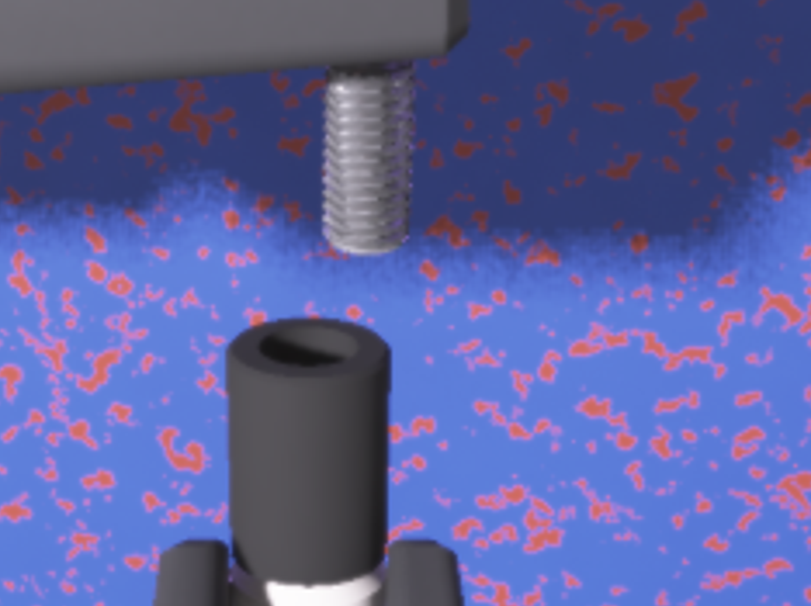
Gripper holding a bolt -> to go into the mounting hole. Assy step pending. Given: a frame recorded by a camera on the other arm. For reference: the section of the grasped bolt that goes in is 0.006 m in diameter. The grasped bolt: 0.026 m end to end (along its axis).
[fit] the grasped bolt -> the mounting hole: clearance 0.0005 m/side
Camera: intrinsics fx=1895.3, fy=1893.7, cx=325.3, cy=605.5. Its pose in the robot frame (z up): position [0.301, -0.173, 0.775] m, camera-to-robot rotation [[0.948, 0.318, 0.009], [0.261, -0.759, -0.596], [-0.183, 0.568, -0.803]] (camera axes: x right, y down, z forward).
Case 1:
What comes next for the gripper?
Swing the bolt's rear end 9.4 degrees to the far side, pivoting on its tip. Move the bolt 4.0 mm left and 1.6 mm to the near side. Then push it straight in.
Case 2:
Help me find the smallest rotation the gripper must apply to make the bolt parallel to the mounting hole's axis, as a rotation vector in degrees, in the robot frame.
[-9, -2, 2]
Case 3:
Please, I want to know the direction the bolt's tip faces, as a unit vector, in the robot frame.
[0.24, -0.97, -0.09]
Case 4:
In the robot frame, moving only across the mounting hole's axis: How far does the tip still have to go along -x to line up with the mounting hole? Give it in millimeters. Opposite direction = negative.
+3.5
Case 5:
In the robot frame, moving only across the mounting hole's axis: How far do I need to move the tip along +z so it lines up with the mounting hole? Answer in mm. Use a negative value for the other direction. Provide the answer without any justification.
+2.3
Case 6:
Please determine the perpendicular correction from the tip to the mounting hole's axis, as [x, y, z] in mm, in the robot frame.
[-3.5, -0.8, 2.3]
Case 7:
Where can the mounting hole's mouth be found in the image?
(308, 346)
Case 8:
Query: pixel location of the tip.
(366, 235)
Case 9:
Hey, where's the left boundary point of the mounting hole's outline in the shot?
(258, 346)
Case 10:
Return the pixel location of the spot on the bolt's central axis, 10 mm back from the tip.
(369, 98)
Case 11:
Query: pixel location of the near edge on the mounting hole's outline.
(307, 366)
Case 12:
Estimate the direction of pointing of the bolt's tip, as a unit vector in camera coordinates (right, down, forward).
[-0.01, 0.76, 0.65]
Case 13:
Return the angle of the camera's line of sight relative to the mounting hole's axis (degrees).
66.9 degrees
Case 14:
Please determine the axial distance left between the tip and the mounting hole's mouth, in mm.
7.5 mm
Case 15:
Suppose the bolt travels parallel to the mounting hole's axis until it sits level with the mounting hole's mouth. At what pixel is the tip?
(365, 337)
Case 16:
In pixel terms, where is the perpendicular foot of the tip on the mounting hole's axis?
(308, 243)
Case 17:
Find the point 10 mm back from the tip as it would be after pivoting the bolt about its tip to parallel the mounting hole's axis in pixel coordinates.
(368, 89)
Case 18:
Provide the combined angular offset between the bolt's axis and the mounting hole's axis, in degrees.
9.5 degrees
